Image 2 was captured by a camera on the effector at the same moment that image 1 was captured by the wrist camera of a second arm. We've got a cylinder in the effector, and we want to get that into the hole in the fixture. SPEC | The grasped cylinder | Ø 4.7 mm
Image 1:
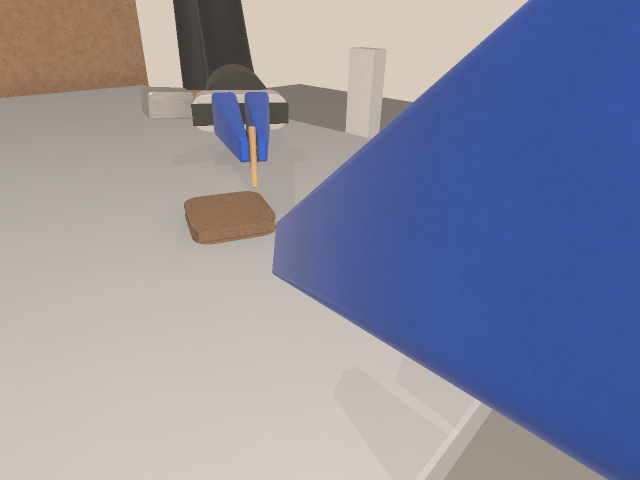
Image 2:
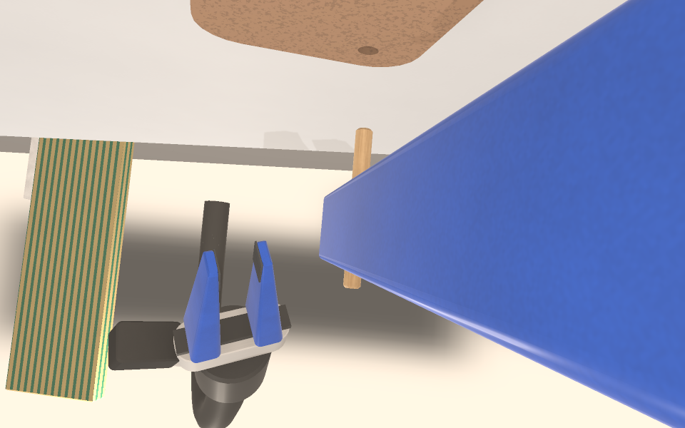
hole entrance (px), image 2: (368, 50)
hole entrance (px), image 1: (256, 216)
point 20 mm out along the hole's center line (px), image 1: (255, 191)
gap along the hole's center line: 23.3 mm
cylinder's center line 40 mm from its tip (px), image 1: (252, 132)
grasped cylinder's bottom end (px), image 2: (364, 129)
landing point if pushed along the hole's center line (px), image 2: (371, 48)

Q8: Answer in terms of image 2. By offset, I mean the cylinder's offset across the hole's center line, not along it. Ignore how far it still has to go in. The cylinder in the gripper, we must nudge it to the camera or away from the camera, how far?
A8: Away from the camera, 1.6 mm.

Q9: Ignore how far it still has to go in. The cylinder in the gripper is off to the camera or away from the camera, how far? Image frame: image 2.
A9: To the camera, 1.6 mm.
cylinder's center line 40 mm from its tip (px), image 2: (352, 273)
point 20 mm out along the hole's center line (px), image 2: (362, 119)
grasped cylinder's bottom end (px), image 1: (254, 186)
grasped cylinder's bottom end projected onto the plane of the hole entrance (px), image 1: (256, 215)

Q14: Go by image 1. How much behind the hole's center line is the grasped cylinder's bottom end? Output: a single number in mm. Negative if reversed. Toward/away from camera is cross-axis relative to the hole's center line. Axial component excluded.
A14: 1.8
